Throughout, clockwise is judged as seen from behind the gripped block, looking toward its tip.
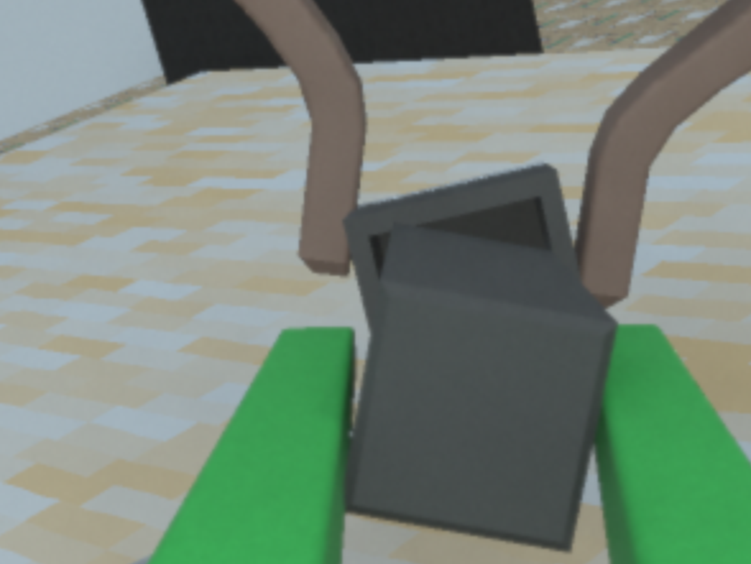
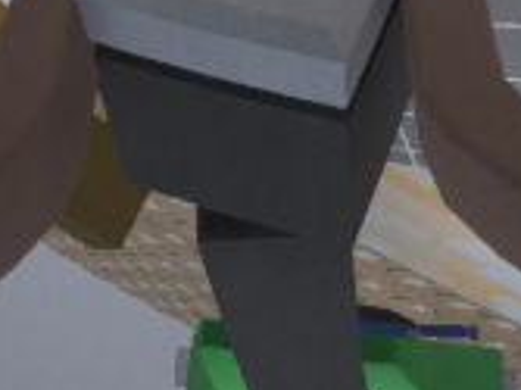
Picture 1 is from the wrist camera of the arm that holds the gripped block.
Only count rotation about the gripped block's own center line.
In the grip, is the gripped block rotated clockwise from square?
yes

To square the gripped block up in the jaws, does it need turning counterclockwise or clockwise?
counterclockwise
